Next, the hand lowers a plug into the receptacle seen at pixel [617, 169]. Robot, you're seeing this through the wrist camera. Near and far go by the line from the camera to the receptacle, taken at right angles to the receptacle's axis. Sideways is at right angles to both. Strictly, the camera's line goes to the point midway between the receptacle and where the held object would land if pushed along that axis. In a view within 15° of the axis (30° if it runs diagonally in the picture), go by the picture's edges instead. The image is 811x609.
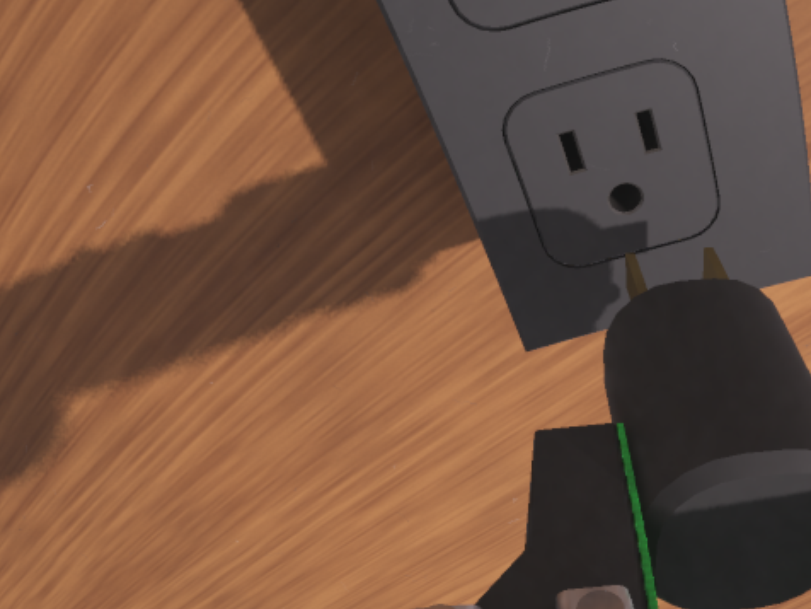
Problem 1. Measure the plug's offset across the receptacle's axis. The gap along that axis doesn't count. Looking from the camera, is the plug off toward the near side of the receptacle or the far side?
Far side
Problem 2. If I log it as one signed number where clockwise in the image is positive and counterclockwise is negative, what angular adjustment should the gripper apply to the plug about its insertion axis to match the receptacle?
-11°
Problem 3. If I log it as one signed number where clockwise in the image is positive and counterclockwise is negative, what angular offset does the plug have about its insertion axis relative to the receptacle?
11°
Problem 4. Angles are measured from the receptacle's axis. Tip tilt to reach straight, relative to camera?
3° toward the camera.
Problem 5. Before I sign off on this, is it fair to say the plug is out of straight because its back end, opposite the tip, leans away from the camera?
No
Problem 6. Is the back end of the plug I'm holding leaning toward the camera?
Yes.
